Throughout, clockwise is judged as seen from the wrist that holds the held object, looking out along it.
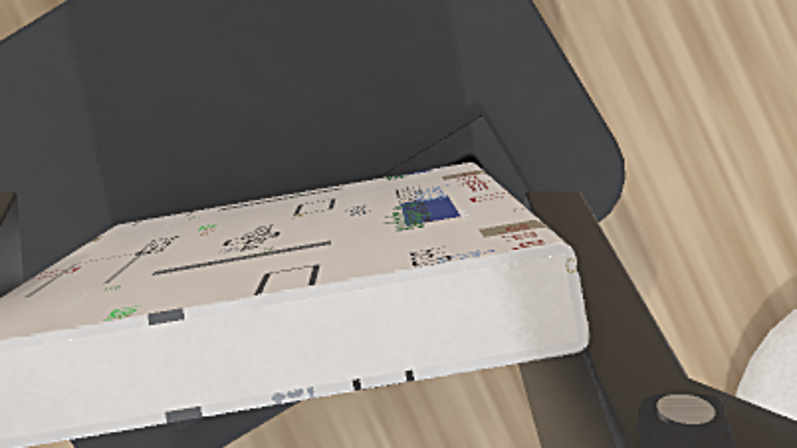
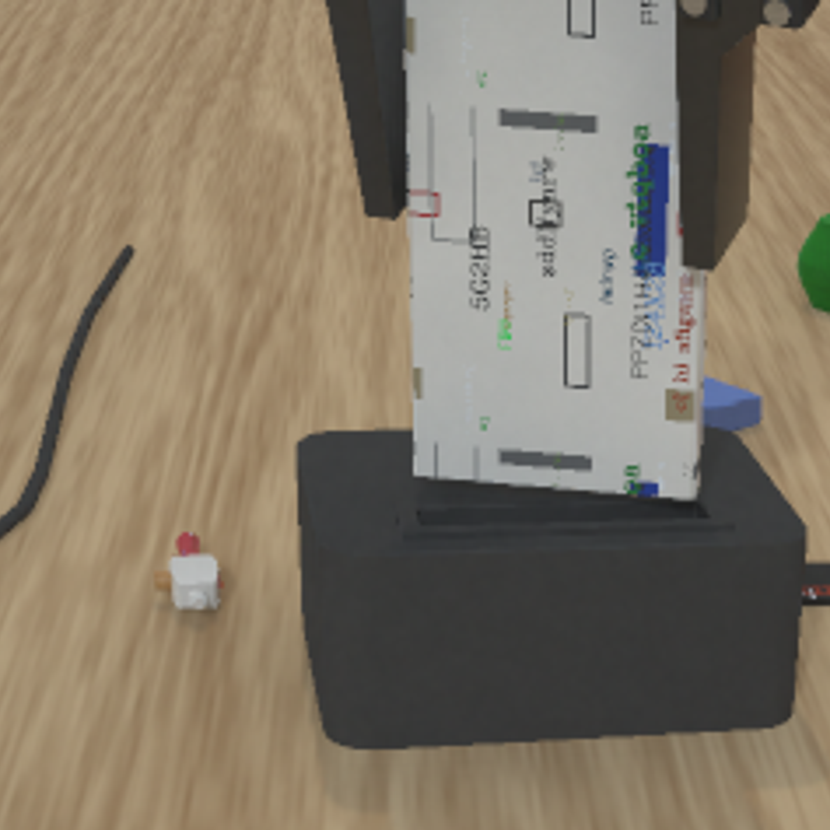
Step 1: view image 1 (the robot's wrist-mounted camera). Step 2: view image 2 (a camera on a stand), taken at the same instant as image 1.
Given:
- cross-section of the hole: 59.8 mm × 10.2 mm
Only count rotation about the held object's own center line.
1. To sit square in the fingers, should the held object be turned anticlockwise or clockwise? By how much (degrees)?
10° clockwise
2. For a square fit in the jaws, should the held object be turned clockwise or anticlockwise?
Clockwise
